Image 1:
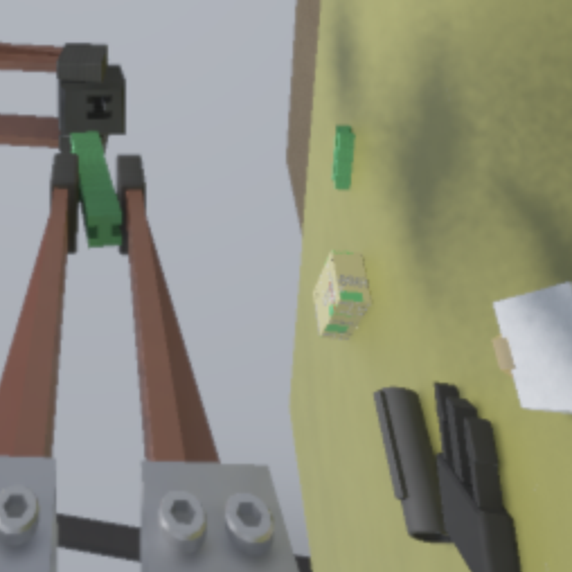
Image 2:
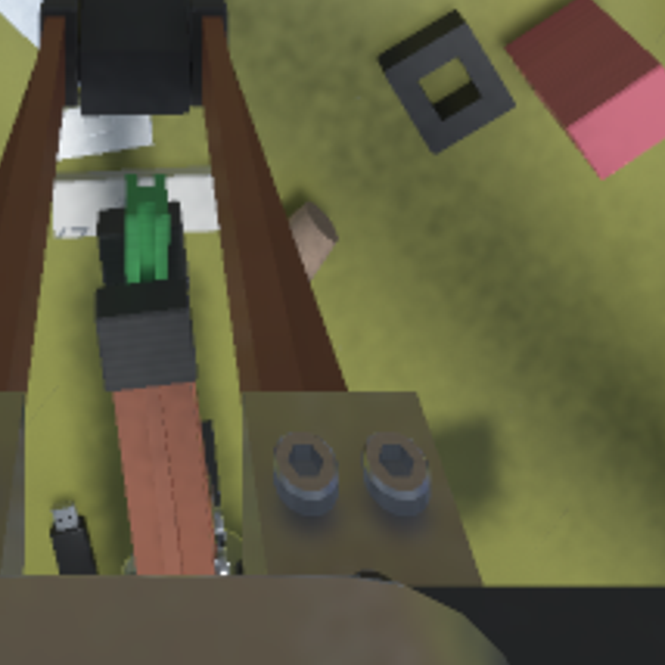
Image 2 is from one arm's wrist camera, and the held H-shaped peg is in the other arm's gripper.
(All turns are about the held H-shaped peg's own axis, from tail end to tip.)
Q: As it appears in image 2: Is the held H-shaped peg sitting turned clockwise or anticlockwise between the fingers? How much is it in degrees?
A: Anticlockwise, 0.3 degrees
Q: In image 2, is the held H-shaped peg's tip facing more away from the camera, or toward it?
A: Toward
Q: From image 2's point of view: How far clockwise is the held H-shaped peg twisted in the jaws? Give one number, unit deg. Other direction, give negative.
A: -0.3
